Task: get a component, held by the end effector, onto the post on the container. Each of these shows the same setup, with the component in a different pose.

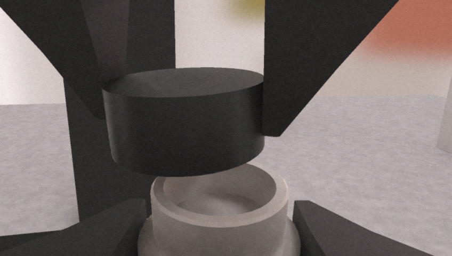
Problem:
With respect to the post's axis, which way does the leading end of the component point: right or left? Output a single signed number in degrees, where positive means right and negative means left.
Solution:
3
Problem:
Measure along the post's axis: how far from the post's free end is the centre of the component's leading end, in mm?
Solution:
11.6 mm

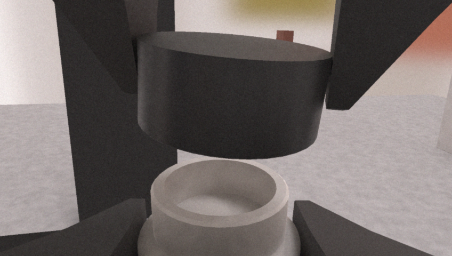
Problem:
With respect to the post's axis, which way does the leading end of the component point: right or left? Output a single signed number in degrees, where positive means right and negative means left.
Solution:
-4
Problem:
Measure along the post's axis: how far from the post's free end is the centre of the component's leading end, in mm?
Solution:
23.7 mm

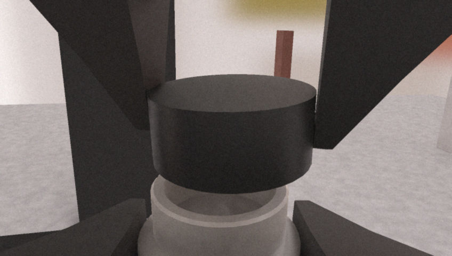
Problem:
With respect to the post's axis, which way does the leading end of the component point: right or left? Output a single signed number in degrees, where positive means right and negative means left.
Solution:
2
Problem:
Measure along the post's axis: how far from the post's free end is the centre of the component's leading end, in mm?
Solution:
10.0 mm

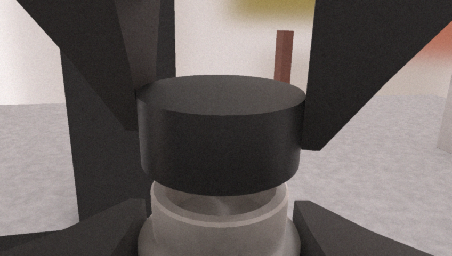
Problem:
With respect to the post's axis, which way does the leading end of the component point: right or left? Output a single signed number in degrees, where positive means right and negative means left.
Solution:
0
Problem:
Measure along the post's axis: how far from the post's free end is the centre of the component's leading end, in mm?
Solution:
9.5 mm

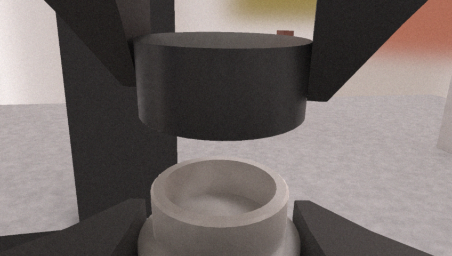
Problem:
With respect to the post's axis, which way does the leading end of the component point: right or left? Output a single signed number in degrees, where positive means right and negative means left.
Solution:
0
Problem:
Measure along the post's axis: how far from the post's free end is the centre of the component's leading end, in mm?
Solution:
24.2 mm

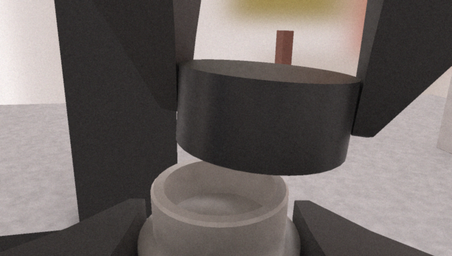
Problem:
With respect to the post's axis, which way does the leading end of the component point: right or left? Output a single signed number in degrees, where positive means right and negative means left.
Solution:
-4
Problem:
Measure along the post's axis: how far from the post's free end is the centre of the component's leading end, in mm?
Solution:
16.5 mm

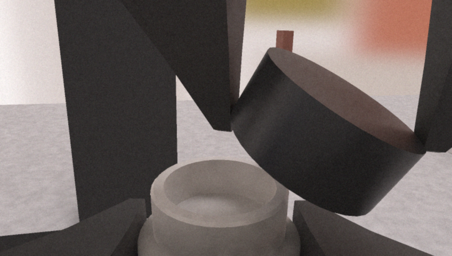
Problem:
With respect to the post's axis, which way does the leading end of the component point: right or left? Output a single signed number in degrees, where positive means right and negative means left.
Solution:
-28
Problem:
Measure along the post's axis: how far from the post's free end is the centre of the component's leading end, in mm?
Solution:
13.0 mm

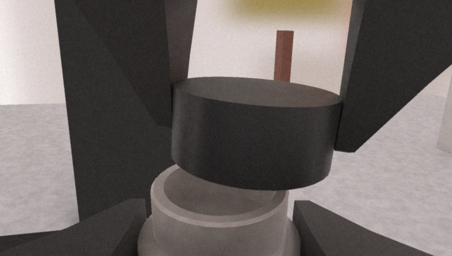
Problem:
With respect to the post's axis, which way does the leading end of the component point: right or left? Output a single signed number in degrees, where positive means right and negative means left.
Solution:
-3
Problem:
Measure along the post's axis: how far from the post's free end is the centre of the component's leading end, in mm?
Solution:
10.0 mm
